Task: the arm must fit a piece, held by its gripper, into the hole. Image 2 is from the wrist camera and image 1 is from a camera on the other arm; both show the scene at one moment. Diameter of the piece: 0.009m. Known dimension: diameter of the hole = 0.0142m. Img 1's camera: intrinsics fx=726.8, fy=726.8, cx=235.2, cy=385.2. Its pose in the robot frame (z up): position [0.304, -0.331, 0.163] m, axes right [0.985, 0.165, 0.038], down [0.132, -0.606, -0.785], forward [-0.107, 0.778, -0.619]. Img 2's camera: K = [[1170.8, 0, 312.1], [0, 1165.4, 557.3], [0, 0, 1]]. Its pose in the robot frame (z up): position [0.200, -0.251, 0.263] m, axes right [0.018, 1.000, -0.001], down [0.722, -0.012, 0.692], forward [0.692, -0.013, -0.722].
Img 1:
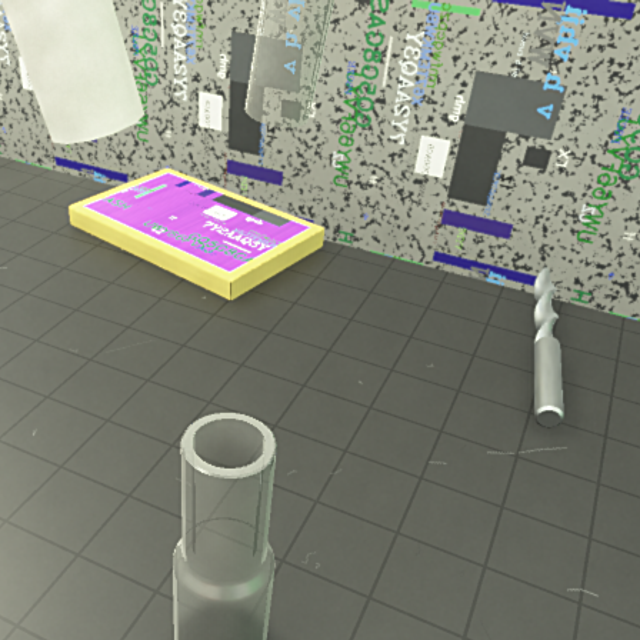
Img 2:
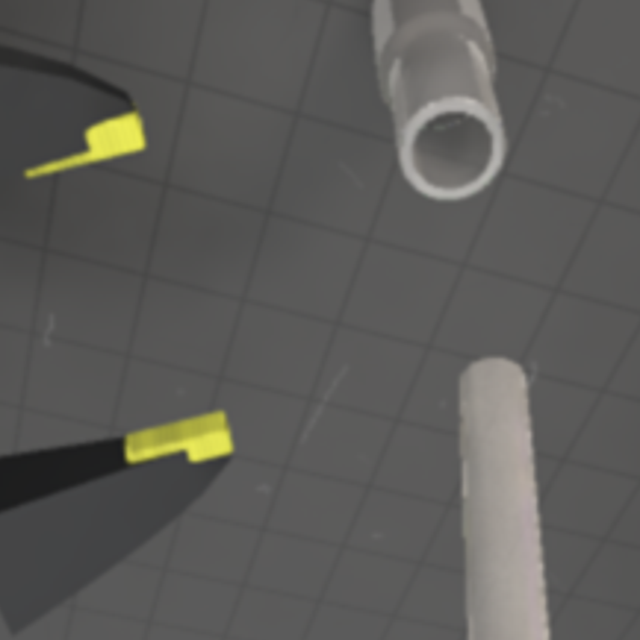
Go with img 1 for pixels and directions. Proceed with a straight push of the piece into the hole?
Not yet. Swing the piece's tail end 6° left and 4° away from the camera, pivoting on its tip. Move the piece 5 mm left. Then push it straight in.
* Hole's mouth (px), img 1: (229, 442)
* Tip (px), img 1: (276, 113)
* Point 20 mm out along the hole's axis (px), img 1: (232, 358)
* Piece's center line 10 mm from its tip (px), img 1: (290, 38)
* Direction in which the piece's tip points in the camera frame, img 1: [-0.14, 0.73, 0.67]
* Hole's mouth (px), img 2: (452, 151)
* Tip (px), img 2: (492, 382)
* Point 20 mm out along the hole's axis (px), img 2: (462, 205)
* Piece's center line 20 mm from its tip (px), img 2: (499, 488)
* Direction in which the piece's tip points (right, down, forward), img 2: [0.05, -0.77, 0.63]
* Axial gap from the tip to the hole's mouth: 63 mm
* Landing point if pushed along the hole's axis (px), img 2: (453, 176)
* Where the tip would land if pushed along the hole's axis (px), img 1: (253, 444)
